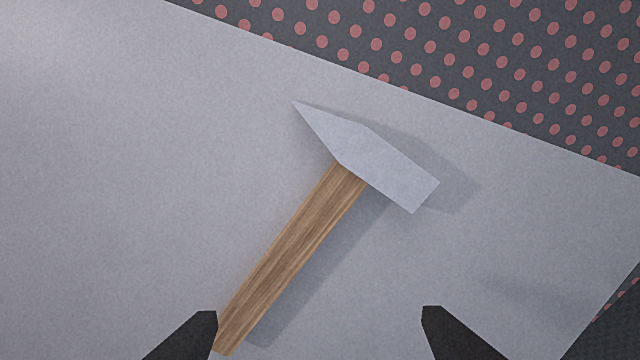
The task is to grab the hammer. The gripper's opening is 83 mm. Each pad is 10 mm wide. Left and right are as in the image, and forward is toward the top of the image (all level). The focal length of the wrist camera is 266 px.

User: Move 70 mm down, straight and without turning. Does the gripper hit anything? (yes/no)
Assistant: no
